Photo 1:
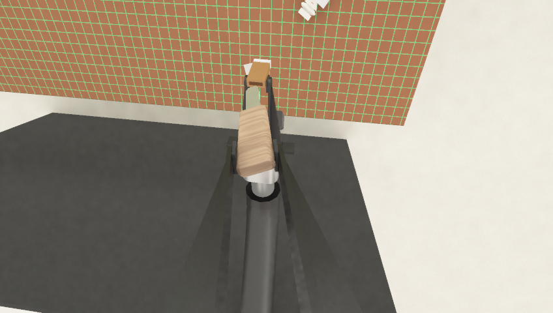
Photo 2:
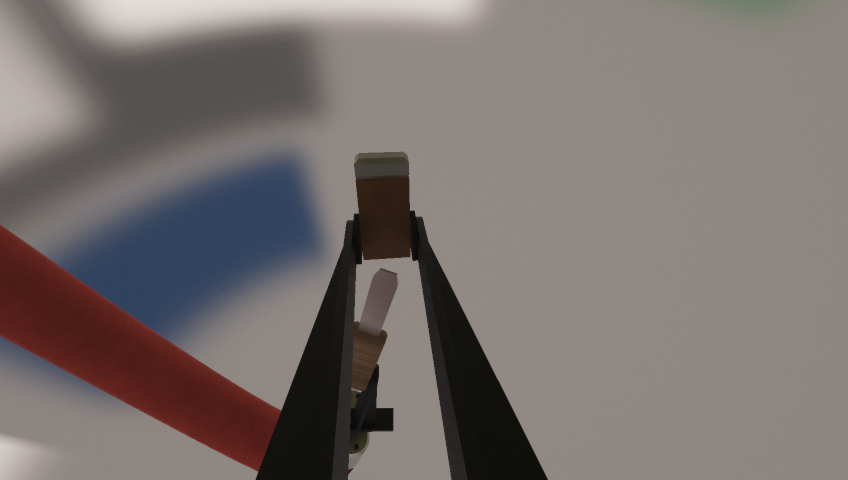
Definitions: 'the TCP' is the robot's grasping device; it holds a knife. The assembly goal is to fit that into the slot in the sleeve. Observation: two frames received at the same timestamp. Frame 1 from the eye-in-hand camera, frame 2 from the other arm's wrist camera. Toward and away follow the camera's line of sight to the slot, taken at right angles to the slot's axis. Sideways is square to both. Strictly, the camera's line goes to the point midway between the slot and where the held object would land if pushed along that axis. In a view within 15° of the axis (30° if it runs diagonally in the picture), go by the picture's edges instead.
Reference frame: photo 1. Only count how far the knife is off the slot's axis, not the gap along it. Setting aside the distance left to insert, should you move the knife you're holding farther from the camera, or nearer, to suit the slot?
Farther
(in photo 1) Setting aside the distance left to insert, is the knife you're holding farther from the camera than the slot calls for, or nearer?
Nearer
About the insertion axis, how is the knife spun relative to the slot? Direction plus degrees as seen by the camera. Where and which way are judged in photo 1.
CCW 17.1°
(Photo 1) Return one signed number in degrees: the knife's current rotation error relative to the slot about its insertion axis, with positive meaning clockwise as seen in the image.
-17.1
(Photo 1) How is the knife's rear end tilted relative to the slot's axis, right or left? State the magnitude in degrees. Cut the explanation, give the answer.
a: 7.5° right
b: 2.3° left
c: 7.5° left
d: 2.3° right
a
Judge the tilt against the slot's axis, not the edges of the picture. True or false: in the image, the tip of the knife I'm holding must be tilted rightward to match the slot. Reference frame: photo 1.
True
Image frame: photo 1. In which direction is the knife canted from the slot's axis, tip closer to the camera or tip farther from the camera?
farther
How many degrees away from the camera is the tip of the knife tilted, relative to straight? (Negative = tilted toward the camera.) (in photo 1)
19.3°
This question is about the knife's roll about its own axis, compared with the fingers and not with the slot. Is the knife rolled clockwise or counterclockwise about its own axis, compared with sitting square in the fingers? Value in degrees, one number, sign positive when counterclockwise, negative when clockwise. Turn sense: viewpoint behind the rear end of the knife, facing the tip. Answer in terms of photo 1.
17.1
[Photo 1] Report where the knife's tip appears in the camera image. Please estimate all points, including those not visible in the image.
[252, 87]
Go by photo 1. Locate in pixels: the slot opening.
[255, 83]
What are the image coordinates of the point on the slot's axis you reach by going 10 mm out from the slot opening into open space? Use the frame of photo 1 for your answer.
[254, 89]
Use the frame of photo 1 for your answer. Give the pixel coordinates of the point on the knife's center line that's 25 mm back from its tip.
[252, 96]
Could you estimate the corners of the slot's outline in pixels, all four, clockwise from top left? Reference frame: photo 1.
[248, 81], [262, 82], [262, 86], [249, 84]
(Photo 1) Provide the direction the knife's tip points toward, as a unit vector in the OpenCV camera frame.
[-0.11, -0.58, 0.81]
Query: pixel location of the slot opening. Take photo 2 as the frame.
[386, 252]
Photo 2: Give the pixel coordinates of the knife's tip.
[388, 271]
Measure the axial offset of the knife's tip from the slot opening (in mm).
15.5
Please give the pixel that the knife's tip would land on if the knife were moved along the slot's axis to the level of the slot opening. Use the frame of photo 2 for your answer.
[387, 244]
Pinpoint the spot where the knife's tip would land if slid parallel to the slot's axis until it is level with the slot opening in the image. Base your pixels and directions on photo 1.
[255, 78]
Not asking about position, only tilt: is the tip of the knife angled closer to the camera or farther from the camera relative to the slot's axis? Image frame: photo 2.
closer
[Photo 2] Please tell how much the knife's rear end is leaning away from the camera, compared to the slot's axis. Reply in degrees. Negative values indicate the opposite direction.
15.9
